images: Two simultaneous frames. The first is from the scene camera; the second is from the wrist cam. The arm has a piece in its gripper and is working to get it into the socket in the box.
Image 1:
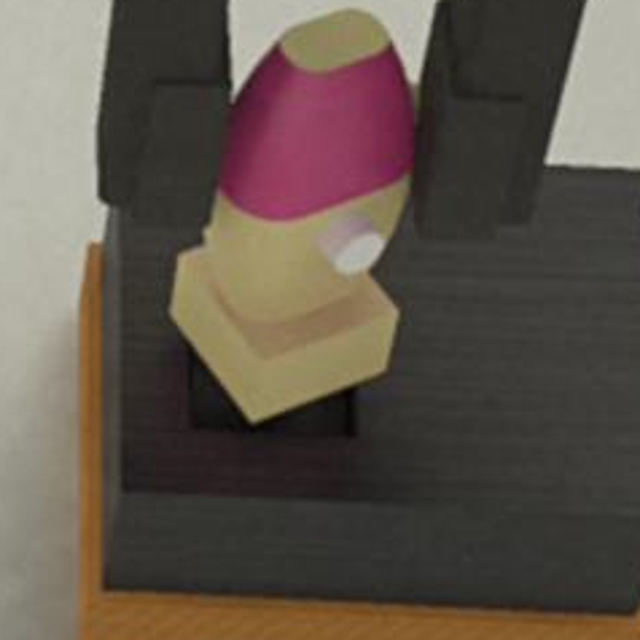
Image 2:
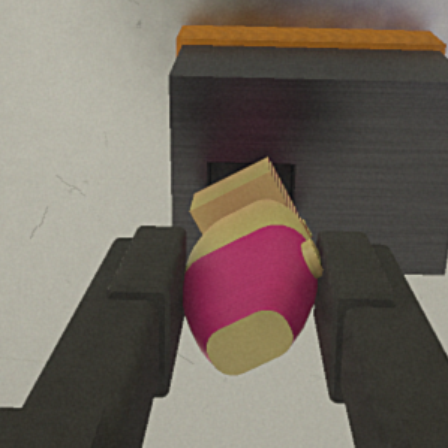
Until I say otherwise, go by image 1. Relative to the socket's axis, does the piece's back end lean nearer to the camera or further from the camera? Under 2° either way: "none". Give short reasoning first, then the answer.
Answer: If it were straight, the piece would be seen about 32° from end-on
It's seen about 42° from end-on
Its back end leans 42 - 32 = 10° further from the camera, so its tip points nearer to the camera
Answer: Further
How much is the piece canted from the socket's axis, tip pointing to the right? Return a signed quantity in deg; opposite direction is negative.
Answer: 2
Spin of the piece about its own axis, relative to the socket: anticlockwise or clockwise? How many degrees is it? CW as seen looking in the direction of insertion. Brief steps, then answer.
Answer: Across its tip, its midline runs from (212, 370) to (338, 322)
Matched to the socket, that would run from (202, 342) to (350, 350)
So it's rolled about 29° anticlockwise
Answer: Anticlockwise, 29°
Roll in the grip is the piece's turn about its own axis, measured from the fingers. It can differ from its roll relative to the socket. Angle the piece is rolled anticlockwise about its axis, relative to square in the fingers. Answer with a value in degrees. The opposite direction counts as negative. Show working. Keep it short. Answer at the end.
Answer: Across its tip, its midline runs from (212, 370) to (338, 322)
Square in the fingers, that would run from (202, 342) to (350, 350)
So it's rolled about 29° anticlockwise
Answer: 29
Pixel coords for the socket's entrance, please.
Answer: (272, 360)
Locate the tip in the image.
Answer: (276, 346)
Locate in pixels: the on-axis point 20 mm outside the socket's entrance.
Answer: (300, 253)
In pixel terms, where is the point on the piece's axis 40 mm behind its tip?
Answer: (331, 58)
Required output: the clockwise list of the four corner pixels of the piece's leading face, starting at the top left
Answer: (174, 320), (299, 273), (378, 373), (251, 422)
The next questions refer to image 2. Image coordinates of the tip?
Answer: (250, 209)
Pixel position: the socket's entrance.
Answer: (250, 201)
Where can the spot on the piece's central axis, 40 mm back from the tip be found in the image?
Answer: (249, 331)
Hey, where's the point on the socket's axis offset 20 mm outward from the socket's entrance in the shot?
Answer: (249, 266)
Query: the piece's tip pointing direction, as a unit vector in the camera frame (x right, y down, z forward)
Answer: [0.02, -0.15, 0.99]
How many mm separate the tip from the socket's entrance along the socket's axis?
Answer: 2.7 mm
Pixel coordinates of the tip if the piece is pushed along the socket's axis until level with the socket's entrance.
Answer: (250, 201)
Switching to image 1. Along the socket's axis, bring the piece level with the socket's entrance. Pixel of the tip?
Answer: (272, 360)
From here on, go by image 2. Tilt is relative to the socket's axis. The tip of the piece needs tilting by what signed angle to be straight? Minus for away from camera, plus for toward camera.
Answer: +10°
